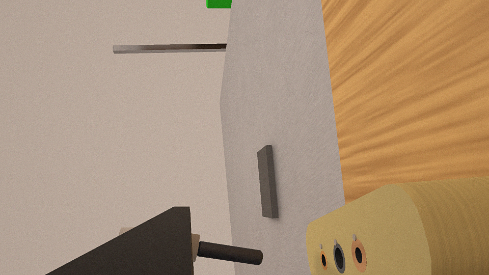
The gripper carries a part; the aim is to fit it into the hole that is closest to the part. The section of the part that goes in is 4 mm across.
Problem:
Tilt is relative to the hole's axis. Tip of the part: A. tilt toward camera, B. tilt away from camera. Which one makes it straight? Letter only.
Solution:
A
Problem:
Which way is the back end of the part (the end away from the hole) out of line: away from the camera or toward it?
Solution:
Toward it
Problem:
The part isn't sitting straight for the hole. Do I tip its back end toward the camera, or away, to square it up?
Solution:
Away
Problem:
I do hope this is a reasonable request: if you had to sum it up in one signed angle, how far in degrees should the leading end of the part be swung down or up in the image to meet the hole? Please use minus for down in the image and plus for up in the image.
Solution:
+13°
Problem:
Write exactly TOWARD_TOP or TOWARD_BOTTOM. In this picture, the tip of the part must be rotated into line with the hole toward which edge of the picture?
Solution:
TOWARD_TOP
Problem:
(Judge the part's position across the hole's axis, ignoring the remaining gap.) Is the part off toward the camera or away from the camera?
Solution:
toward the camera
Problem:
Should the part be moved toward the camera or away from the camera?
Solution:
away from the camera
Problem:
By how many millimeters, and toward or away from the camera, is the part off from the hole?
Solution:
2 mm toward the camera.
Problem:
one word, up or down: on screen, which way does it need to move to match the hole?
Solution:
down
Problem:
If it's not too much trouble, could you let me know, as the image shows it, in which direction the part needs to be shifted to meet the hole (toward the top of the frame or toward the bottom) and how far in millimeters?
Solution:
Toward the bottom of the frame, 2 mm
